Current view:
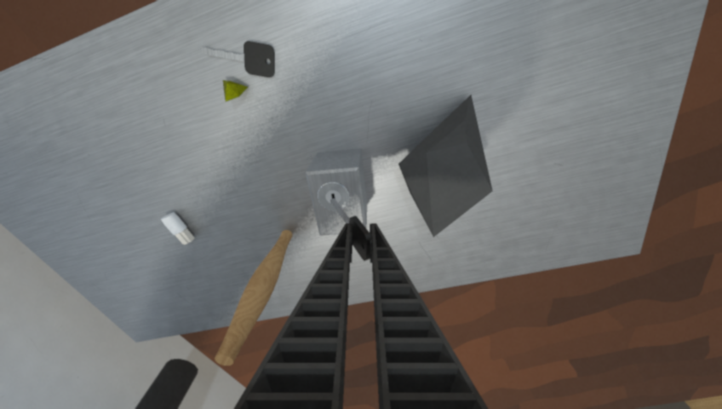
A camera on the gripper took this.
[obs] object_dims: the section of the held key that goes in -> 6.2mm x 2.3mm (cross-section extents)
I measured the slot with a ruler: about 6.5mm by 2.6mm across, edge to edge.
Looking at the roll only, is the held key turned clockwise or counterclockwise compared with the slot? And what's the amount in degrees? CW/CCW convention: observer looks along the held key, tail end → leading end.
Can't tell exactly from this view: somewhere between 30° clockwise and 4° counterclockwise. A closer look or another angle would help.

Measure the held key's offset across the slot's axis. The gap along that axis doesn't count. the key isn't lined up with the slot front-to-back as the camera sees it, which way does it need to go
back, away from the camera

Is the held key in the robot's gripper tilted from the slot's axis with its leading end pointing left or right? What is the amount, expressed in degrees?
32° left

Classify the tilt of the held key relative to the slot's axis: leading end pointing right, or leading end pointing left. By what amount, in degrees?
32° left
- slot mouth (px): x=333, y=197
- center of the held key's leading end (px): x=331, y=200
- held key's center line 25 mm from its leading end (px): x=345, y=219
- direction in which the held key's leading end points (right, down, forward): [-0.47, -0.55, 0.69]
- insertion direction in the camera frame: [0.04, -0.48, 0.88]
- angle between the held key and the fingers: 29°
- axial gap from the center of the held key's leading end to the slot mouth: 9.8 mm
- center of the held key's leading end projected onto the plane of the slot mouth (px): x=333, y=194
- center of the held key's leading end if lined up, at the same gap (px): x=331, y=203
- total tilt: 32°
